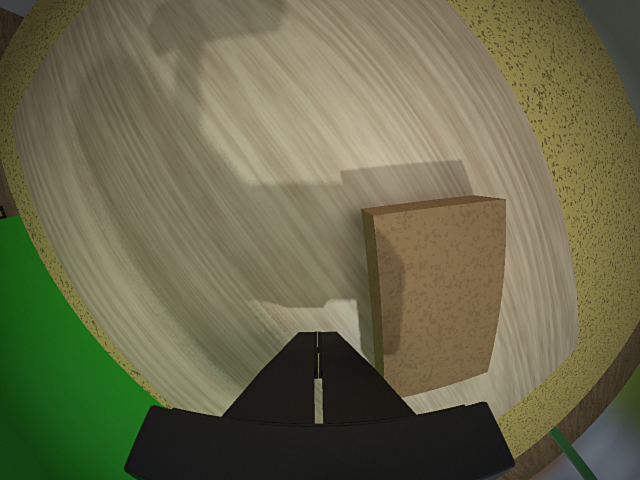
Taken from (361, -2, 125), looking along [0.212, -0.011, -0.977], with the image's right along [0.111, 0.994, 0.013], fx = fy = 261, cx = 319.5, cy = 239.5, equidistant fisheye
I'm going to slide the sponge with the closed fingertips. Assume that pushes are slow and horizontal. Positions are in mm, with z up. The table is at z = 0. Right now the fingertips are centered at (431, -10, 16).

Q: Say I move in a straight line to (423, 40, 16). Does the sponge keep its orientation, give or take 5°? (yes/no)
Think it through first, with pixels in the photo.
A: The push goes from (317, 334) to (415, 306).
In the photo, it goes mostly right.
The center of mass is at (436, 301).
The push's line passes through the center of mass.
Pushing right, through the center of mass, slides it with almost no turn.
Answer: yes

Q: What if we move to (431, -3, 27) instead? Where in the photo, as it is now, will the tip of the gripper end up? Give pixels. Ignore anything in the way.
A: (332, 345)

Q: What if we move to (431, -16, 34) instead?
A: (302, 358)
